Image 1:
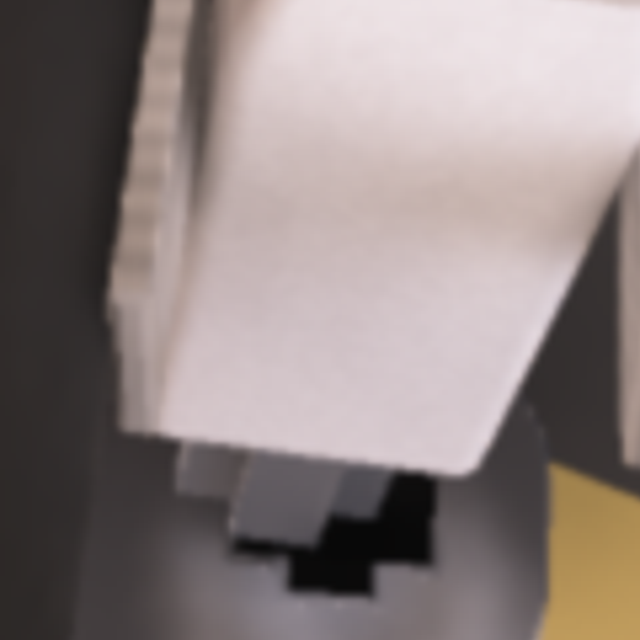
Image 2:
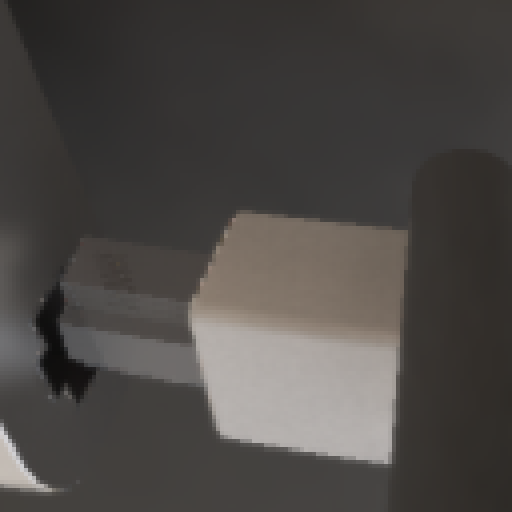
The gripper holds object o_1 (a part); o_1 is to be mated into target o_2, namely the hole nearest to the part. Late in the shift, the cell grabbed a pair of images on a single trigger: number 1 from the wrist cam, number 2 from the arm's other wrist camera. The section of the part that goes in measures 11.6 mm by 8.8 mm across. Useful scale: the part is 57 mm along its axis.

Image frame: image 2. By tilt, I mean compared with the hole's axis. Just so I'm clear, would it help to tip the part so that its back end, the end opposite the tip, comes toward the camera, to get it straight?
Yes

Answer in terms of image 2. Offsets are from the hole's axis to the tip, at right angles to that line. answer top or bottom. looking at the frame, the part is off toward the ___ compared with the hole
top

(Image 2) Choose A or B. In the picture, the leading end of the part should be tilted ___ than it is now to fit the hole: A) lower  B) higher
A

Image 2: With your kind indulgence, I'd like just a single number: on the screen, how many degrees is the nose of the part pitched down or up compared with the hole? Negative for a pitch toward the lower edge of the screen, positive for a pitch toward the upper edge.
+6°

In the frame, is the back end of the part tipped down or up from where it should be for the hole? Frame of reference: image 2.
down
